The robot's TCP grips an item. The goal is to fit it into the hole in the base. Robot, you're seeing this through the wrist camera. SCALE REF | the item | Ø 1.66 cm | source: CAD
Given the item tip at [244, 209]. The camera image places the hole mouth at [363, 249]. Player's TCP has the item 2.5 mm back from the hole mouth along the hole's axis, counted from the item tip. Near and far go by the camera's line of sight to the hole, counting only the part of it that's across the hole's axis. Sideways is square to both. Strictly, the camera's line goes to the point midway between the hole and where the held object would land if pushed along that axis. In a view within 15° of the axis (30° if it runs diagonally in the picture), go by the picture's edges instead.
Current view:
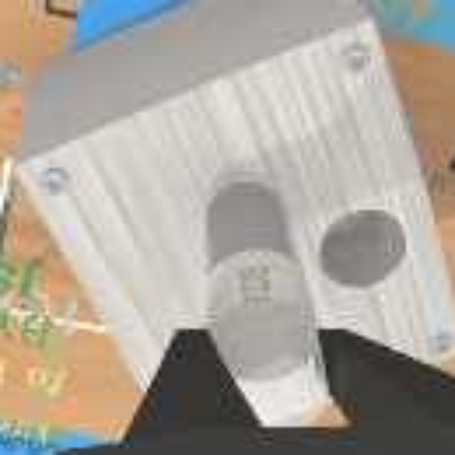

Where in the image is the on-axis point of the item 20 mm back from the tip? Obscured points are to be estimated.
[254, 277]

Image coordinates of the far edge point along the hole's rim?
[375, 283]

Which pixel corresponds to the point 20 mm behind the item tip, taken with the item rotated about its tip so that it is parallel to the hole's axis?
[262, 270]

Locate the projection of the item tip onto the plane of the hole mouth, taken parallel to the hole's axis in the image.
[242, 203]

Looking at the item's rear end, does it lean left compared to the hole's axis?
Yes

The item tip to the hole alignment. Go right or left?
Right

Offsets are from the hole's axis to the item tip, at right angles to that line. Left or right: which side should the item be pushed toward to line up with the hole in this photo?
right

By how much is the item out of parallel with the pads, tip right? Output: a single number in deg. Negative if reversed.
3

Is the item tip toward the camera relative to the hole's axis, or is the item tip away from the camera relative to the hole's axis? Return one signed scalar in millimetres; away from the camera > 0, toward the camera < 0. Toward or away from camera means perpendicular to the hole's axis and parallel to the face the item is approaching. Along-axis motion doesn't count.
-19.6

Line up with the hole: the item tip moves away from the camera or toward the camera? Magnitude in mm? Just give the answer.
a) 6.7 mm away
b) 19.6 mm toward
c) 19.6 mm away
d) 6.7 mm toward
c
